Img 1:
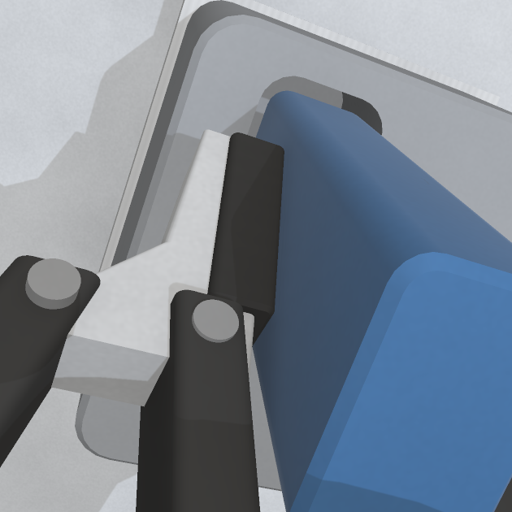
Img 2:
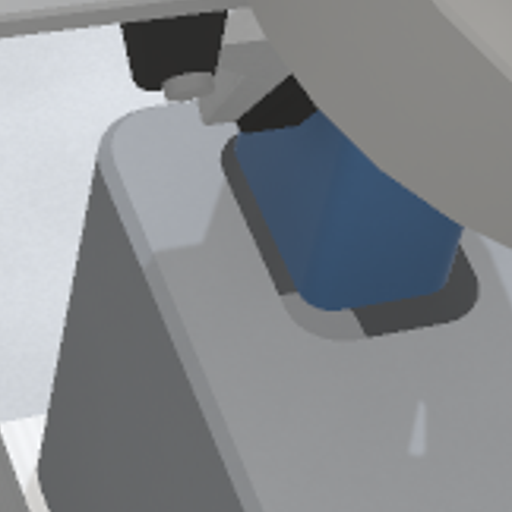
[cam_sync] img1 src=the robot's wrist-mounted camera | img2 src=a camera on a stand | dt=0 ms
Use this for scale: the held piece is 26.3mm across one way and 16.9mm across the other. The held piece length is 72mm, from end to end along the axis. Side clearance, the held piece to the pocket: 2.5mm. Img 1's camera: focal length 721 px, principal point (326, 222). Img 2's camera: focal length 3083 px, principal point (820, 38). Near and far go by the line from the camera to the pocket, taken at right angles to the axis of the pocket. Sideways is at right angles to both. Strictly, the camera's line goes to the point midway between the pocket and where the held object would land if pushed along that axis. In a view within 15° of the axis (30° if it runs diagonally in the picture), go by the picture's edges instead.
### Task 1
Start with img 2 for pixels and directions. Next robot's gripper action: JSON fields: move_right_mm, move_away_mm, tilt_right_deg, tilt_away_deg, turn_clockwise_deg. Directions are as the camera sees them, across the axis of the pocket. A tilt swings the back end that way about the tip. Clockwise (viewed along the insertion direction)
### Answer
{"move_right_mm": 1.2, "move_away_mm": 0.7, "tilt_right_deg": 0, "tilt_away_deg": 0, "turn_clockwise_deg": 0}

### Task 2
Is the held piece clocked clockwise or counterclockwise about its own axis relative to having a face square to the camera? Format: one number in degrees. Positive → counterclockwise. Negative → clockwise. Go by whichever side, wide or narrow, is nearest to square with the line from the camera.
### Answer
31.7

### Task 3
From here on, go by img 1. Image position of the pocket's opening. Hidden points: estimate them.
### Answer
(300, 175)

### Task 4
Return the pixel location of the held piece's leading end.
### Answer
(294, 175)

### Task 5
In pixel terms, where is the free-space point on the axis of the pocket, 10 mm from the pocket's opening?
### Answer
(311, 192)

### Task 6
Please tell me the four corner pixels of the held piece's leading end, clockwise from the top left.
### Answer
(277, 91), (361, 121), (310, 251), (228, 227)

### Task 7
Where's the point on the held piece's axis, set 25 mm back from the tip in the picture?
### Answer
(322, 224)

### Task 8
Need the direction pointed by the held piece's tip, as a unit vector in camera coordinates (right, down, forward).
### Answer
[-0.20, -0.33, 0.92]

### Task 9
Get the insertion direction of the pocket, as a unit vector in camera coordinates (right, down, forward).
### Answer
[-0.20, -0.33, 0.92]

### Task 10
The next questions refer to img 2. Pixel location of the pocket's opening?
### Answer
(349, 223)

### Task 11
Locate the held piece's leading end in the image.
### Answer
(339, 217)

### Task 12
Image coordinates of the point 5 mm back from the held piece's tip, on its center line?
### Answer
(347, 186)

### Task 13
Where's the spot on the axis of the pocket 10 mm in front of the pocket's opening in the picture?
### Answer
(366, 161)

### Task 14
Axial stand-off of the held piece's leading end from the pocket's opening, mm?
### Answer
1.3 mm

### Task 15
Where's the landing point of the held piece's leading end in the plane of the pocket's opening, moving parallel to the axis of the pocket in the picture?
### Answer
(336, 224)

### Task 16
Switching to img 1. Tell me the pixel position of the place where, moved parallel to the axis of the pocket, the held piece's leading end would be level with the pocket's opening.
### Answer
(293, 173)

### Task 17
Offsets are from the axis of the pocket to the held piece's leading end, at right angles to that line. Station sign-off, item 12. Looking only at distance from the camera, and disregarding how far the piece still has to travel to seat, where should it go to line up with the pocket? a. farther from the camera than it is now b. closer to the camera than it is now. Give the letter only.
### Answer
a

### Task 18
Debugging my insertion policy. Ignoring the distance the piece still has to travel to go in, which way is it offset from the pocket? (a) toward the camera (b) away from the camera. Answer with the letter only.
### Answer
a
